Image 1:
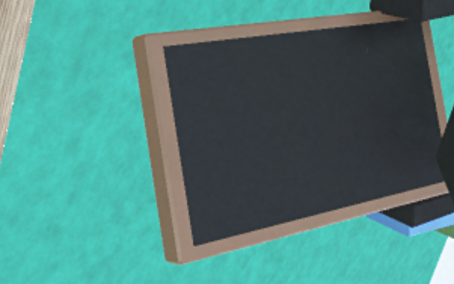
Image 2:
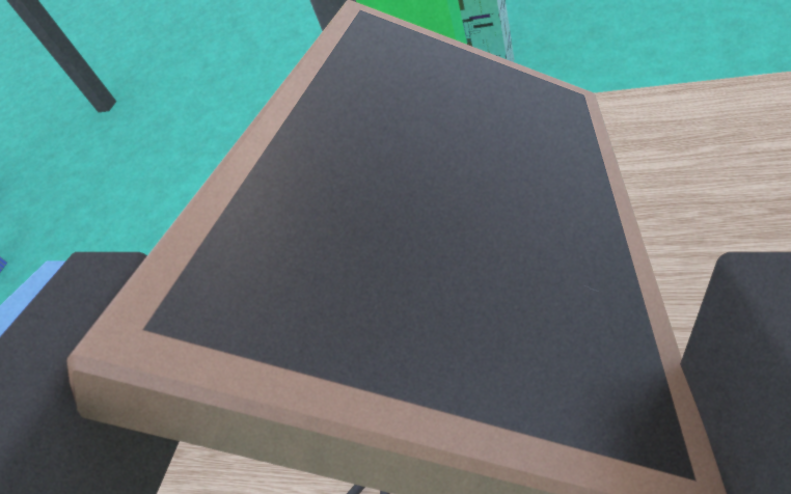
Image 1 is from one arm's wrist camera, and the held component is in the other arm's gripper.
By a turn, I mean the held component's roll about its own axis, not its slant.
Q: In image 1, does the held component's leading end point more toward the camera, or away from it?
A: Toward

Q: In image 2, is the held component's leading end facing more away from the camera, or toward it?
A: Away

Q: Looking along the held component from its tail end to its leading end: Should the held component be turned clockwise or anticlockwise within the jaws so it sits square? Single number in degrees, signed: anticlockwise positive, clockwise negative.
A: 18.7
